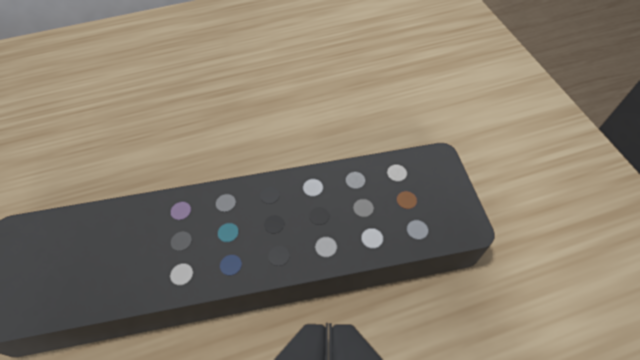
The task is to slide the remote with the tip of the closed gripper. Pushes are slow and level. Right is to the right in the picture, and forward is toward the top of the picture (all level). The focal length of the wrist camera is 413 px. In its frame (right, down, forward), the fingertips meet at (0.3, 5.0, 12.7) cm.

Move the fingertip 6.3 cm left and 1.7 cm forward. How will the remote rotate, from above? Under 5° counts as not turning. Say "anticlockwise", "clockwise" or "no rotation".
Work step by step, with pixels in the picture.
The push goes from (328, 342) to (136, 290).
In the picture, it goes mostly left.
The center of mass is at (244, 241). Projected to the push's height, it's at (242, 236).
The push's line passes below the center of mass.
Pushing left, below the center of mass, turns it clockwise.
Answer: clockwise

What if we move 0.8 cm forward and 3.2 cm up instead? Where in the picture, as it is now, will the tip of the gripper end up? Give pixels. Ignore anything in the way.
(328, 280)
